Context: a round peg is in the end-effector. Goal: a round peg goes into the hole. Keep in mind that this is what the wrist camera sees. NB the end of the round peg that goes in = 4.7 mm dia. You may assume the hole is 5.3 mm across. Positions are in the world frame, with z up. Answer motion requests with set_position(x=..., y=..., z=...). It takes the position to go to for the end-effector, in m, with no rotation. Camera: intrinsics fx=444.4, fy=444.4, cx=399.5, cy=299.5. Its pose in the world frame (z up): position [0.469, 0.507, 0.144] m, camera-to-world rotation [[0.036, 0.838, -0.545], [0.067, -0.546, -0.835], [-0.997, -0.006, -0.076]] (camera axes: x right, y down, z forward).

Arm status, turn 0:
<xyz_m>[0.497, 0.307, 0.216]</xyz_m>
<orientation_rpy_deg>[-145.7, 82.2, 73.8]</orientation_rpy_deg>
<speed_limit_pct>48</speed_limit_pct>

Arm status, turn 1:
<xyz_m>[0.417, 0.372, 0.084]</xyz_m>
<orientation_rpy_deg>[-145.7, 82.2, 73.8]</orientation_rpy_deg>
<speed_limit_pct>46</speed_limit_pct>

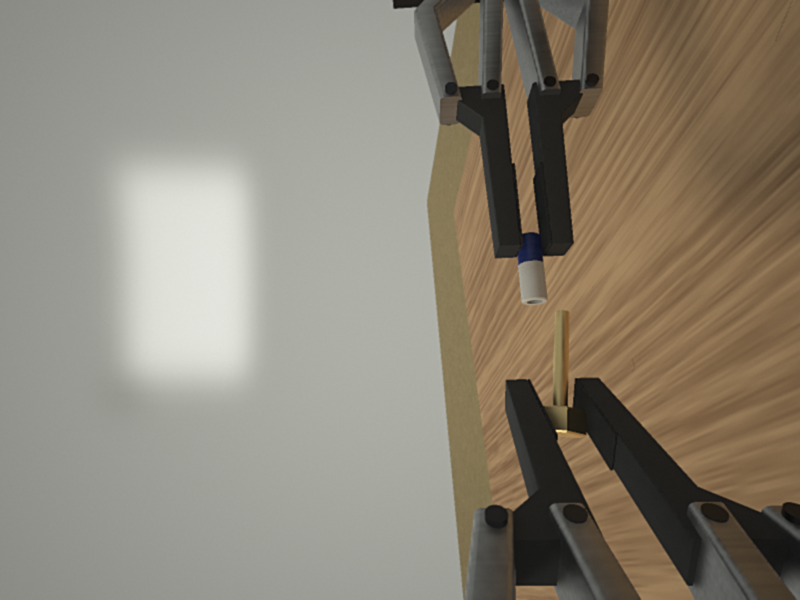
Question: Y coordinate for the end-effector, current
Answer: 0.372 m

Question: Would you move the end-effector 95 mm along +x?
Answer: set_position(x=0.512, y=0.372, z=0.084)
